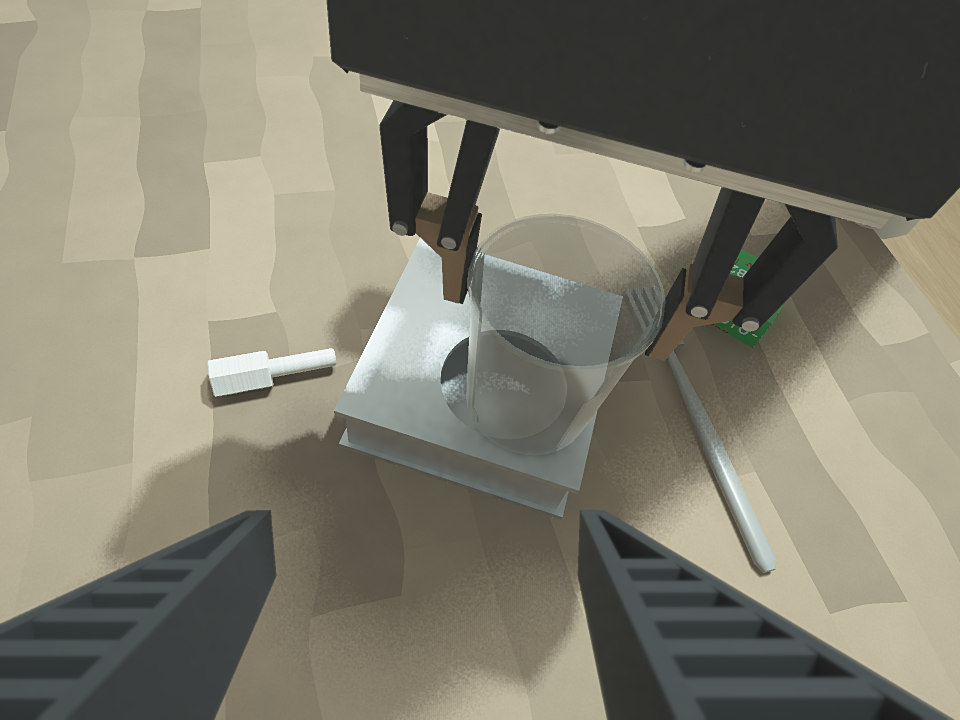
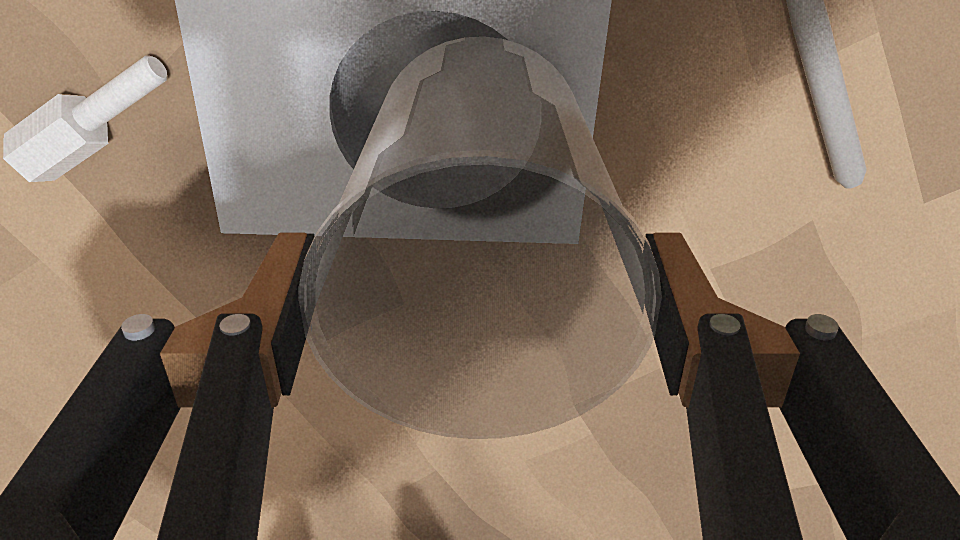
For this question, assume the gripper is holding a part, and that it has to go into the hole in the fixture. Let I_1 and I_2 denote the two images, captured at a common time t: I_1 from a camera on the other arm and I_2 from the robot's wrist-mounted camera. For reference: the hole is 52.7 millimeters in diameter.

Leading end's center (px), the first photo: (527, 398)
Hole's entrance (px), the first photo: (504, 381)
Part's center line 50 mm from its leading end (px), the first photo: (553, 325)
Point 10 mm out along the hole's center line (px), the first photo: (508, 368)
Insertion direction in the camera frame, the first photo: [-0.11, 0.55, 0.83]
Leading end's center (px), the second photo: (480, 135)
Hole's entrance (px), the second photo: (435, 117)
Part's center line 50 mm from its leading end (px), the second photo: (480, 248)
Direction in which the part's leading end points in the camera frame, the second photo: [0.00, -0.59, 0.81]
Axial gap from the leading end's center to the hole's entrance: 0 mm
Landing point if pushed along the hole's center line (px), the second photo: (480, 135)
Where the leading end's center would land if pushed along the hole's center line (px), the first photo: (527, 398)
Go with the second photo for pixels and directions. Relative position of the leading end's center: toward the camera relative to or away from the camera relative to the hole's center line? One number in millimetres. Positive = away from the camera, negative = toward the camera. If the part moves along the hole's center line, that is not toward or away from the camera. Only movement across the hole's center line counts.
4
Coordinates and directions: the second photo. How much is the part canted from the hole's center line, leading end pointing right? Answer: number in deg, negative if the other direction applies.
0
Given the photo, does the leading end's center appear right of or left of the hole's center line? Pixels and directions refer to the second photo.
Right
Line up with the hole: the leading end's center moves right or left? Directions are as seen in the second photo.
Left
